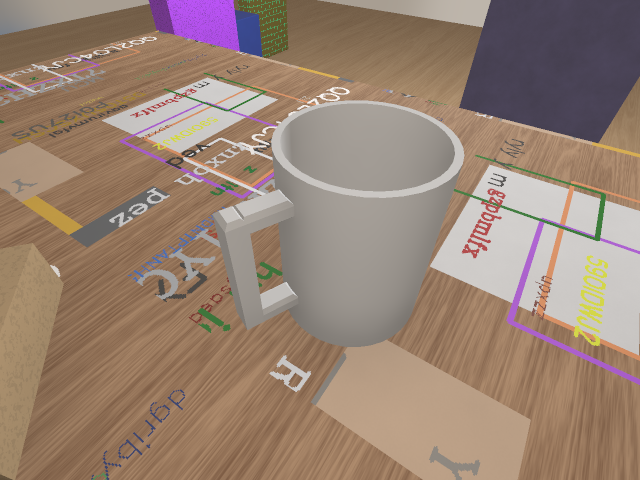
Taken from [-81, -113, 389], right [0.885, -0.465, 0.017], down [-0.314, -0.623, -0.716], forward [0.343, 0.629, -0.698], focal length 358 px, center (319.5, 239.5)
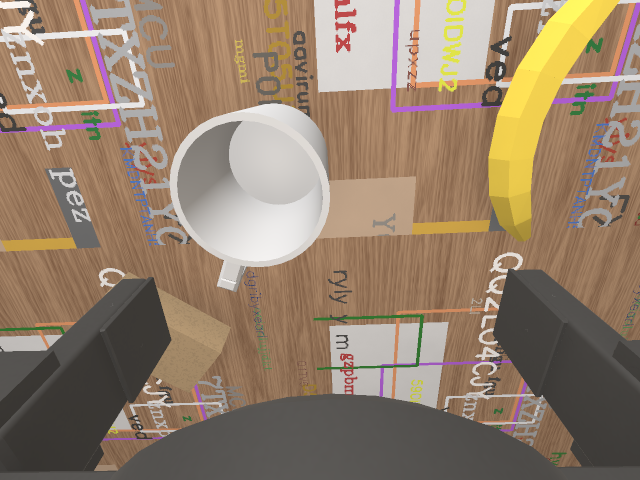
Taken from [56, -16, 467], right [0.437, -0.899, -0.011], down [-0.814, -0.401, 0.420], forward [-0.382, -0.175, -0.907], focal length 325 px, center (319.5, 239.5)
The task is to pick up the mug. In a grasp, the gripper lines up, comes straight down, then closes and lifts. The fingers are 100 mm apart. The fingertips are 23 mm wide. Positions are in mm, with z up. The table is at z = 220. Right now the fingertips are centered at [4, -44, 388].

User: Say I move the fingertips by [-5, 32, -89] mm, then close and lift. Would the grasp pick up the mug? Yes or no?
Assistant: Yes

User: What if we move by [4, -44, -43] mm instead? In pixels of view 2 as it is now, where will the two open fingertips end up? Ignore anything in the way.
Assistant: [306, 279] and [537, 273]

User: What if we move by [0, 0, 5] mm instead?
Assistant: [155, 321] and [508, 314]

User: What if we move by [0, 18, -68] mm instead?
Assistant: [189, 208] and [397, 203]

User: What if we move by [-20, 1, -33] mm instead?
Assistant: [185, 294] and [427, 289]
